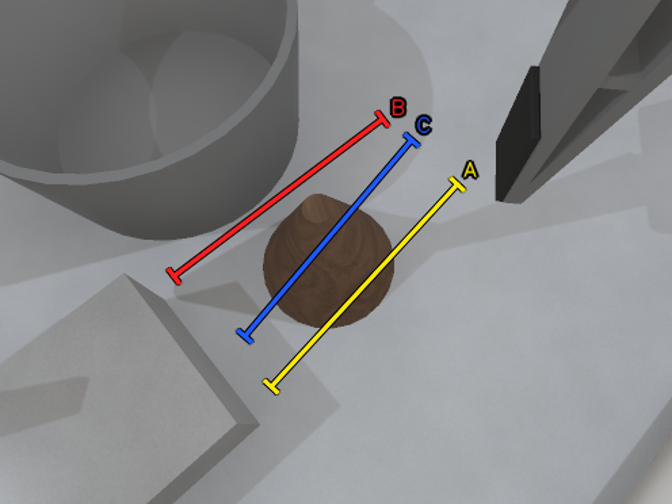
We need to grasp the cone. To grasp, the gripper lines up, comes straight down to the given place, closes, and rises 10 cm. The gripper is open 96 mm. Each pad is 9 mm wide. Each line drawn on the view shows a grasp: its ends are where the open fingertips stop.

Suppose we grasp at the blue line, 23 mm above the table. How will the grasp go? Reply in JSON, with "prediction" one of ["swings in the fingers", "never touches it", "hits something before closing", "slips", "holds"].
{"prediction": "holds"}
